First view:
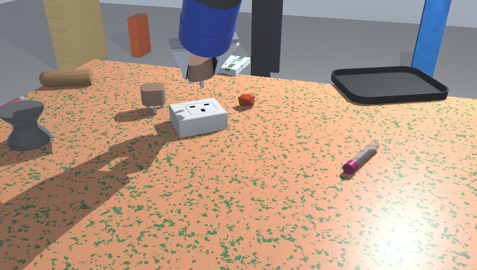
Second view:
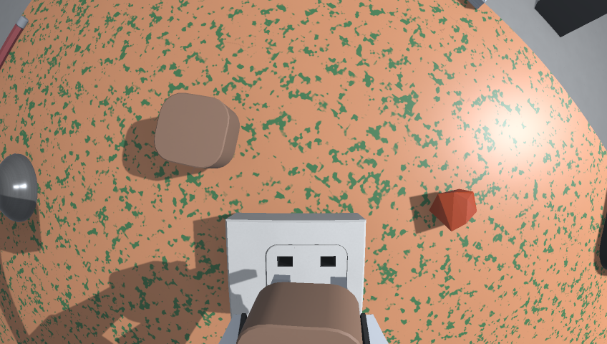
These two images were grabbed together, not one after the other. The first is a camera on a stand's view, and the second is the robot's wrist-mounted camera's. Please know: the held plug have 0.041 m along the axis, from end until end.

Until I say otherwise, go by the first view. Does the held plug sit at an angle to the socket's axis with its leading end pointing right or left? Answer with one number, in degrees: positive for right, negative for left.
+3
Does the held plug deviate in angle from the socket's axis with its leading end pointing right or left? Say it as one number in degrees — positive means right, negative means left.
+3
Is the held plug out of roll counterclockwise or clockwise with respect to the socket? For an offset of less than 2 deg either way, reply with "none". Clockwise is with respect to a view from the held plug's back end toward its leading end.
none
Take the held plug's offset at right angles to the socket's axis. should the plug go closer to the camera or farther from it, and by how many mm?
closer to the camera, 4 mm
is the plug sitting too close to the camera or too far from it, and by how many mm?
too far from the camera, 4 mm
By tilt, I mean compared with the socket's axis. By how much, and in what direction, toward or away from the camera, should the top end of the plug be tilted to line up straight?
10° away from the camera
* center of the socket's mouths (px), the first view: (201, 108)
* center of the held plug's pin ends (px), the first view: (200, 84)
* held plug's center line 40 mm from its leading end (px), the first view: (197, 59)
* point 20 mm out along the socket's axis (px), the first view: (200, 95)
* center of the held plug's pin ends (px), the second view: (310, 299)
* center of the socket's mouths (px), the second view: (306, 278)
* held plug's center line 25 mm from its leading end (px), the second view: (304, 338)
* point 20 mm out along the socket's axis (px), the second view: (306, 293)
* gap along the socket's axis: 36 mm
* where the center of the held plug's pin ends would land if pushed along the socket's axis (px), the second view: (308, 271)
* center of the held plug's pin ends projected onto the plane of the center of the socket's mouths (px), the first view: (201, 107)
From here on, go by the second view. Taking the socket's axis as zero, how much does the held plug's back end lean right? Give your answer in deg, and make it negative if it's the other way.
-6
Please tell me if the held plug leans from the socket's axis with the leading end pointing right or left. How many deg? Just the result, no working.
right, 6 deg
